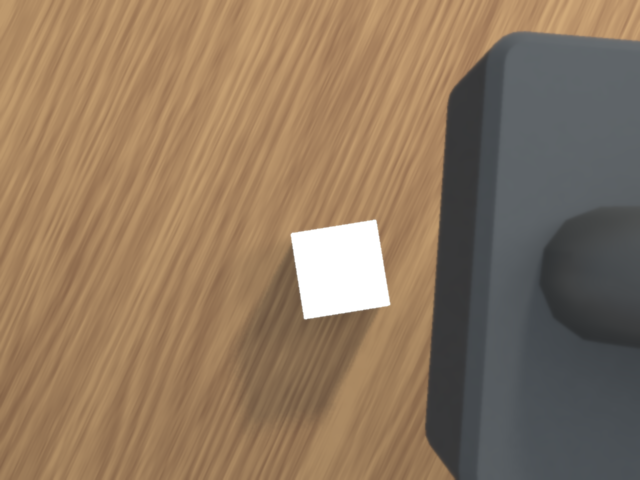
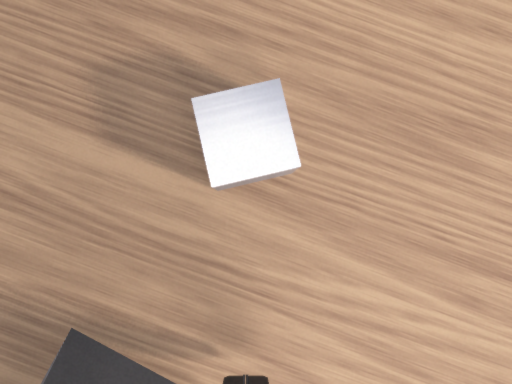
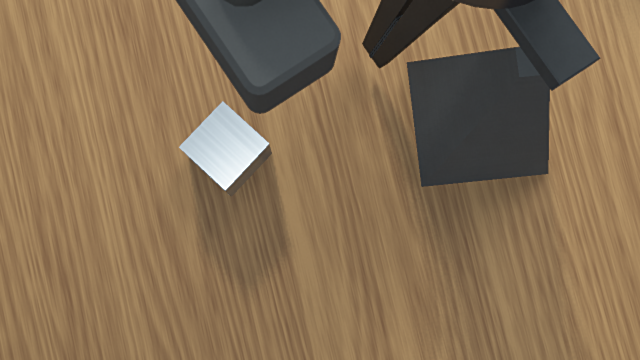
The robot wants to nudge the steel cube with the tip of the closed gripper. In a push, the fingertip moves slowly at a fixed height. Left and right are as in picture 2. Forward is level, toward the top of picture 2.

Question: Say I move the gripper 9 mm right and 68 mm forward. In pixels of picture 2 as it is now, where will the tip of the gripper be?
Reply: [273, 158]

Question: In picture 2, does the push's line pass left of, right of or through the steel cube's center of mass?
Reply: Right of it

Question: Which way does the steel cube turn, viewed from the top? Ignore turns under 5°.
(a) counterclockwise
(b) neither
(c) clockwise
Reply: a
